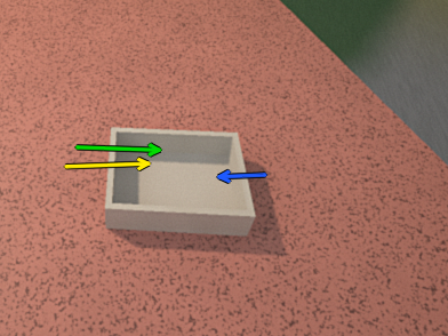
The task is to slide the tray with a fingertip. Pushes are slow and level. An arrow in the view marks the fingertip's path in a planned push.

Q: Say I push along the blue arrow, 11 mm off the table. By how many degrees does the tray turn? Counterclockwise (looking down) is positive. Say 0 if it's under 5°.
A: 0
